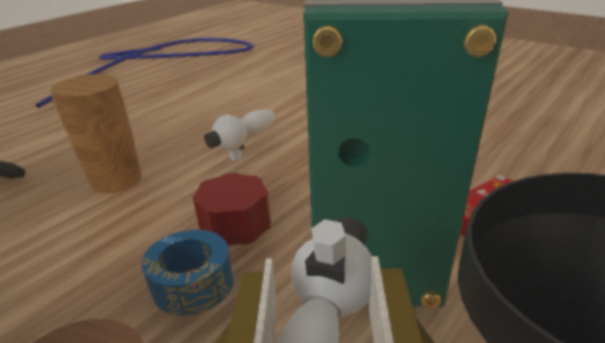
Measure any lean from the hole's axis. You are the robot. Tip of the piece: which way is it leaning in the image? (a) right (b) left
a
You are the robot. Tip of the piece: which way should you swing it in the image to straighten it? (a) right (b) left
b
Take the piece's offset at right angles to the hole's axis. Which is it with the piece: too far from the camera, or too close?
Too far from the camera, 5 mm.
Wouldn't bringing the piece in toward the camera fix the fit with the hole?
Yes
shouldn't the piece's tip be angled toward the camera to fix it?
no
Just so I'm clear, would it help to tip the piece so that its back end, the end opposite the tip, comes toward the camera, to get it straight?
Yes
